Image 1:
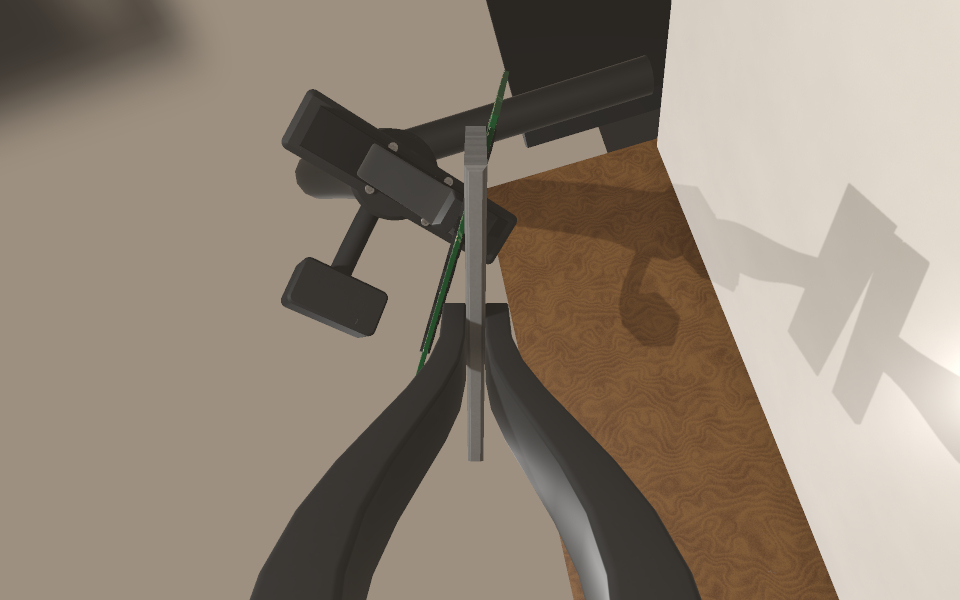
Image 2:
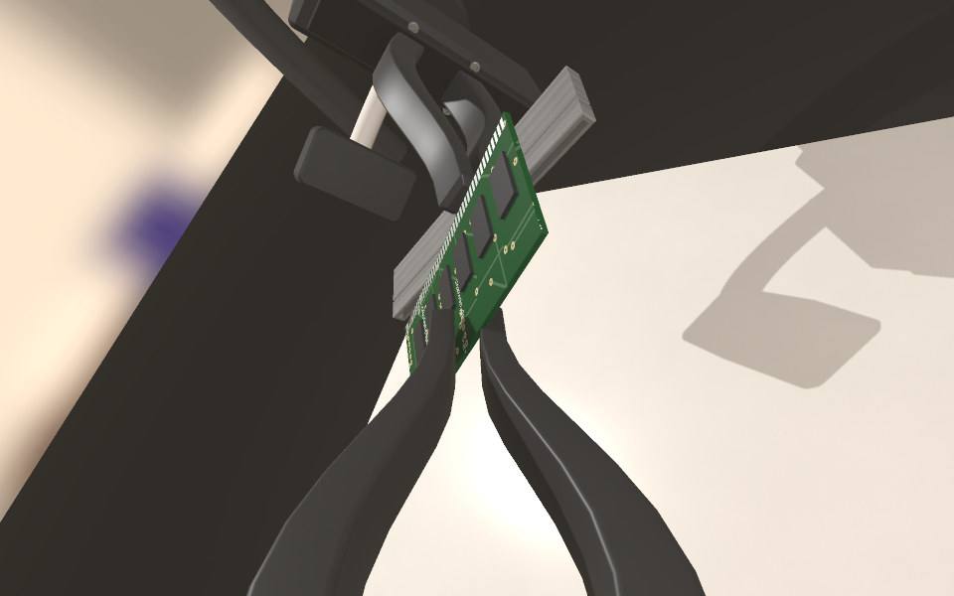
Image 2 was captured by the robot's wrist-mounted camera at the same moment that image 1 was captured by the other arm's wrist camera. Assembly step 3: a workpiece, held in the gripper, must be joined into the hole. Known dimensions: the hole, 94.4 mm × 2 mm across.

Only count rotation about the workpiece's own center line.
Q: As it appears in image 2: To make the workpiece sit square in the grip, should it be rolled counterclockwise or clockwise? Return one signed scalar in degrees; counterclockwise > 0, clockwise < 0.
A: 21
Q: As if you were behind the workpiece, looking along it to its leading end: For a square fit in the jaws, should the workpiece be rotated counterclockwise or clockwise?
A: Counterclockwise
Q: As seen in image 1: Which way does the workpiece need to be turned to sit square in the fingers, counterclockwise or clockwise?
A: Clockwise
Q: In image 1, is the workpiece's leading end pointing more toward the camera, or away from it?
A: Toward
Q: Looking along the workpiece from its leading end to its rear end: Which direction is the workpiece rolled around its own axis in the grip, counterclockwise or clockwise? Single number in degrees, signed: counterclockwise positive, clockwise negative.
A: 21
